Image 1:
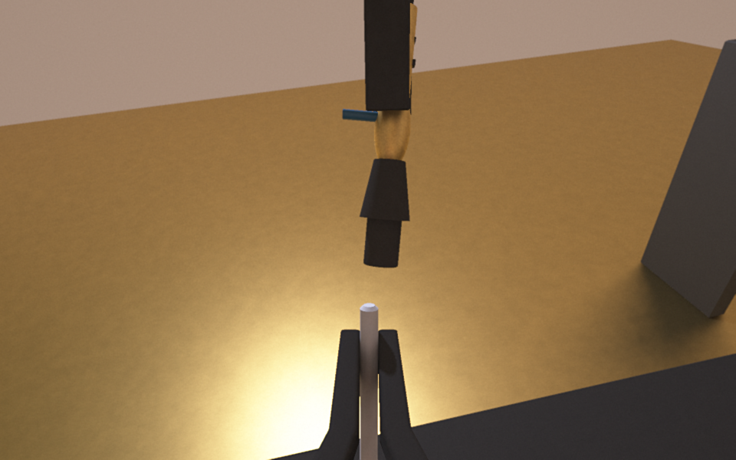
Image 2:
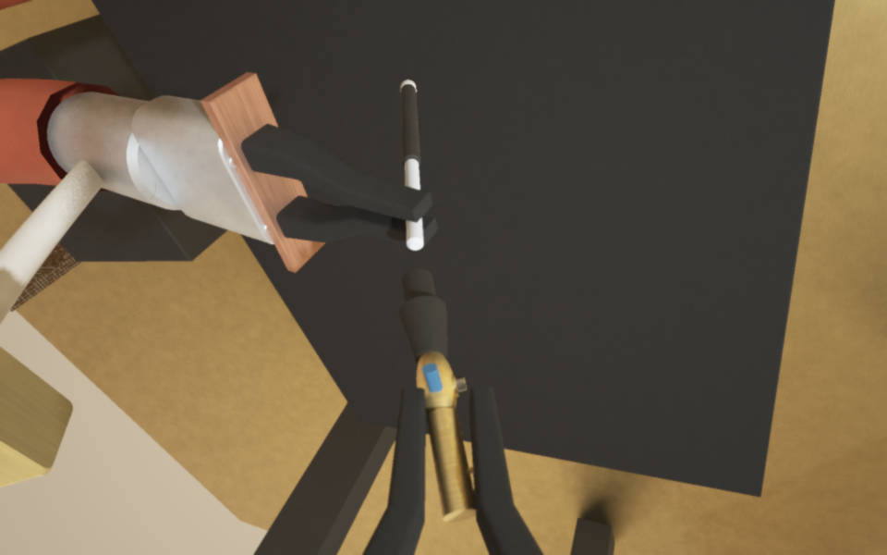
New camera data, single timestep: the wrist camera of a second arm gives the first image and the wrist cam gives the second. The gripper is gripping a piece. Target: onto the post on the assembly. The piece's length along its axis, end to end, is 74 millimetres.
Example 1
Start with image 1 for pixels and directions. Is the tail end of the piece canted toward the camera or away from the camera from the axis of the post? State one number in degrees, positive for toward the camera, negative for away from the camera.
-5
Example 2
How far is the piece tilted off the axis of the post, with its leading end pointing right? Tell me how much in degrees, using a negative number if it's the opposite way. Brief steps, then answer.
Leading end at [380, 265]
30 mm back along its center line: [389, 164]
If it were straight, that would be at [381, 163]
The difference has a component of 8.5 px right
At about 3.45 px/mm, that's 8.5 / 3.45 = 2.5 mm
Its tail end leans asin(2.5 / 30) = 5° that way, so its leading end points left
Final answer: -5
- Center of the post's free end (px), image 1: [369, 305]
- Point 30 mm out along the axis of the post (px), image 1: [369, 206]
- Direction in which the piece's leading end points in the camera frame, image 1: [-0.08, 0.99, 0.06]
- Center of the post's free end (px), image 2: [415, 246]
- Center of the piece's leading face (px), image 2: [416, 278]
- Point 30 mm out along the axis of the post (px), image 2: [418, 311]
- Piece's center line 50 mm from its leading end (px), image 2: [442, 418]
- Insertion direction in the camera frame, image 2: [-0.06, -0.70, 0.71]
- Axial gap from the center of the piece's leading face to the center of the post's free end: 12.6 mm
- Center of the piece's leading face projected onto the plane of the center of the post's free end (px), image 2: [415, 253]
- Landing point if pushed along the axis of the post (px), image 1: [380, 305]
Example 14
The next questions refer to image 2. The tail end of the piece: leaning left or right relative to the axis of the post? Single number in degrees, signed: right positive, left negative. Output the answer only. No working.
6
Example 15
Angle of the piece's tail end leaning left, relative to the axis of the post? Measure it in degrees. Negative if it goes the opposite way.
-6
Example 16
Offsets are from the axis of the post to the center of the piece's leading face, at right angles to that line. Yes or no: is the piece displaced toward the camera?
No
